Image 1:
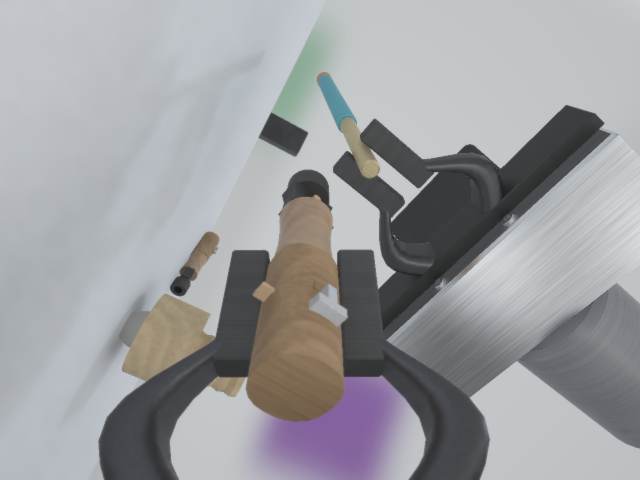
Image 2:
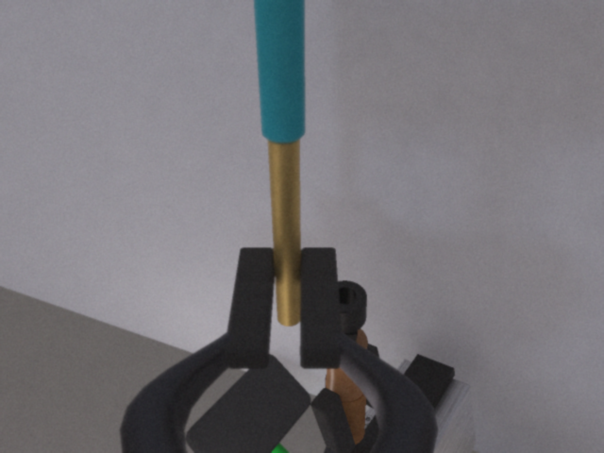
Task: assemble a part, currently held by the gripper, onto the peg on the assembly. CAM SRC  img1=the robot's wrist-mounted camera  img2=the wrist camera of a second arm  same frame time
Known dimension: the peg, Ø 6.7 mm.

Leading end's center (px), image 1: (308, 188)
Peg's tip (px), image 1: (370, 169)
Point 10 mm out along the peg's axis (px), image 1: (376, 181)
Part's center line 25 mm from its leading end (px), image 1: (305, 225)
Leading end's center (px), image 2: (345, 295)
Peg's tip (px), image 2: (289, 319)
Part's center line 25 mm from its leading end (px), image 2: (345, 345)
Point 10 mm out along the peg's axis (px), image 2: (290, 344)
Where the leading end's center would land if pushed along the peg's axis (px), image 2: (345, 284)
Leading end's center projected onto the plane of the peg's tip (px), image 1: (307, 183)
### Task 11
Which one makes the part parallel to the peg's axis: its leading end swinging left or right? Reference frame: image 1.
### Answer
Left
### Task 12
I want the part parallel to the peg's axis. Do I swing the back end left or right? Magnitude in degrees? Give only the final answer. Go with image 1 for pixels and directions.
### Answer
5 deg right
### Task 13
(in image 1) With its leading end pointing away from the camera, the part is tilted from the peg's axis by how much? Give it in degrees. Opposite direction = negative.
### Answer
2
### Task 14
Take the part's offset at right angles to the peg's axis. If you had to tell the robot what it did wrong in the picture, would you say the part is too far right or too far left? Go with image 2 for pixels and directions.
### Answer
I'd say it's too far right.
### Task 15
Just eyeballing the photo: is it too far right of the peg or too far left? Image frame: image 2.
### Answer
It's too far right.
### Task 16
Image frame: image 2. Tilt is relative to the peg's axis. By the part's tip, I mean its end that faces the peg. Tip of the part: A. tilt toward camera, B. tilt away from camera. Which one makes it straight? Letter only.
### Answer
B
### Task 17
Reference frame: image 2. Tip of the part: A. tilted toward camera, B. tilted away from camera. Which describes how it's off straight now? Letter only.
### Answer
A
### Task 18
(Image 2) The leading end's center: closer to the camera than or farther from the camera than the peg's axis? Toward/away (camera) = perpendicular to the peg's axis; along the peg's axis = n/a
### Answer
Farther
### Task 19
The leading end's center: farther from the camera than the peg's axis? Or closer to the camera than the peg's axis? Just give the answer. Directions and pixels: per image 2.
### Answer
Farther
